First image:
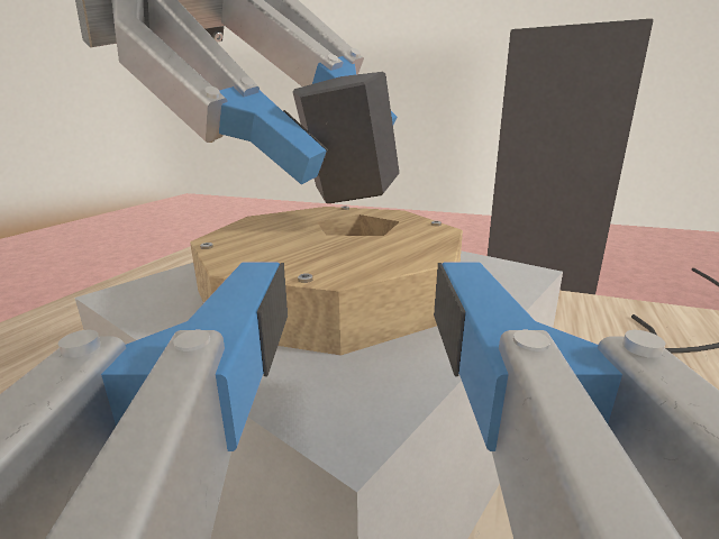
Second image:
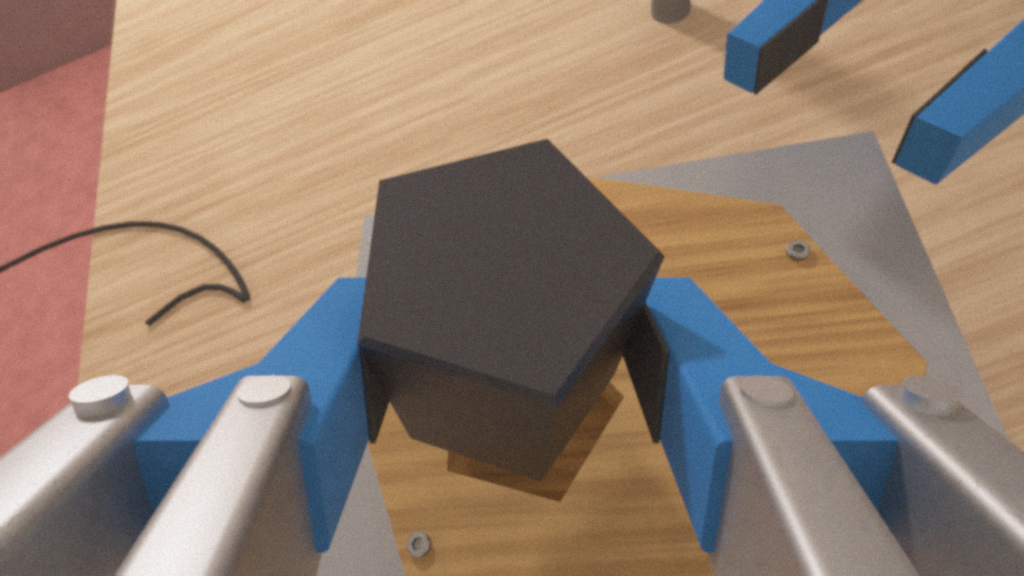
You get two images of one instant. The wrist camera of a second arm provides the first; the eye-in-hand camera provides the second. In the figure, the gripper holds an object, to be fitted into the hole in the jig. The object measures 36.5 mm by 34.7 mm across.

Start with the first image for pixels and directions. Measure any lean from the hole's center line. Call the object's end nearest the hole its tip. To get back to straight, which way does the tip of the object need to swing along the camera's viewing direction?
Toward the camera
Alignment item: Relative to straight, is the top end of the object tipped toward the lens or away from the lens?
The top end is tipped 9° toward the lens.
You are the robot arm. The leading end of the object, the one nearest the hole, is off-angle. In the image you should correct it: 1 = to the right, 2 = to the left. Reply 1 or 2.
2
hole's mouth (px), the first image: (357, 225)
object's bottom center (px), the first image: (356, 186)
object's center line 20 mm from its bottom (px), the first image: (347, 138)
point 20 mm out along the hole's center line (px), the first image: (356, 178)
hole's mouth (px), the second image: (525, 406)
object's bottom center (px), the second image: (504, 375)
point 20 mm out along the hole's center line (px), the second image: (499, 368)
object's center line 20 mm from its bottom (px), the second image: (503, 327)
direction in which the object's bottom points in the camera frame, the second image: [0.00, 0.48, 0.88]
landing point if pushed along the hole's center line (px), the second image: (525, 405)
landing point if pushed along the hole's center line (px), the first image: (357, 225)
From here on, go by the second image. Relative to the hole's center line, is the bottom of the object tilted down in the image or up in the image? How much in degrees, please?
up, 2°
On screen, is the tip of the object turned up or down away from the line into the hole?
up
